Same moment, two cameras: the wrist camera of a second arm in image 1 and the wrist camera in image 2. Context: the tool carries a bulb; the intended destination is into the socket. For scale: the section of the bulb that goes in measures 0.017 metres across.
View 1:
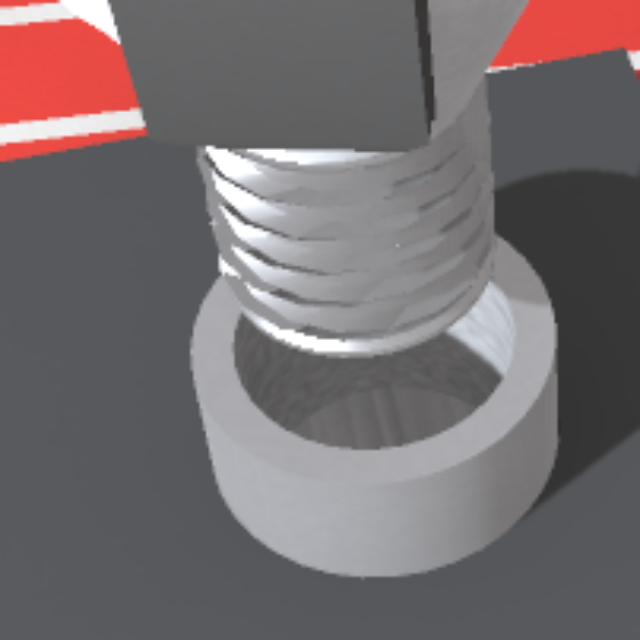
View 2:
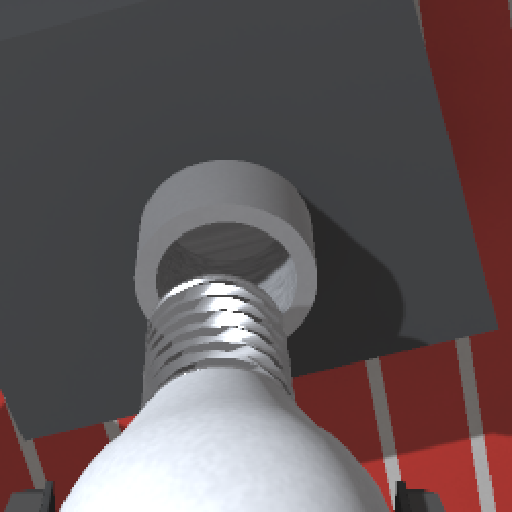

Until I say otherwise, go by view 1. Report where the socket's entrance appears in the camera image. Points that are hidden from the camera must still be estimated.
(375, 337)

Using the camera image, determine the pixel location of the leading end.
(362, 261)

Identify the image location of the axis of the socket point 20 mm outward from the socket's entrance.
(348, 121)

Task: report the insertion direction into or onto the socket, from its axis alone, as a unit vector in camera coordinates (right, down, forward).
[-0.06, 0.64, 0.77]

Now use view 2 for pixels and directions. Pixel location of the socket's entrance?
(226, 282)

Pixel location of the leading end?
(215, 329)

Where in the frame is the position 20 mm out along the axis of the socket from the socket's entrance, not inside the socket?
(226, 393)

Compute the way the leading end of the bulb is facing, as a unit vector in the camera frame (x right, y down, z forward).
[-0.03, -0.35, 0.94]

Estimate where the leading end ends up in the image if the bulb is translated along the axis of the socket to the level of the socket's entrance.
(216, 282)

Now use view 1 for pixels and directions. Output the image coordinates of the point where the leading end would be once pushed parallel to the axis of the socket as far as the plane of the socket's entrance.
(373, 353)

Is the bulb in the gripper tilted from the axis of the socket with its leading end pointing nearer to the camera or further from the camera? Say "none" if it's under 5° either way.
none

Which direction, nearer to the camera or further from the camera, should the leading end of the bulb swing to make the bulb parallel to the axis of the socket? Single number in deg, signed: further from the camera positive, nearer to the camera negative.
2

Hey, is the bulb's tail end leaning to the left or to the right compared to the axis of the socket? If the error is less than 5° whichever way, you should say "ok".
ok

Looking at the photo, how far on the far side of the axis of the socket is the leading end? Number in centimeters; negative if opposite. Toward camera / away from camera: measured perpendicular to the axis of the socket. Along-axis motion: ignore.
-0.1

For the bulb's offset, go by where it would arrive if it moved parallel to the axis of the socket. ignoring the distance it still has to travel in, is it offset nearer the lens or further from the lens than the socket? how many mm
nearer the lens, 1 mm

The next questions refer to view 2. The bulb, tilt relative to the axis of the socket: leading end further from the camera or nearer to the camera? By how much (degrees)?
further, 1°
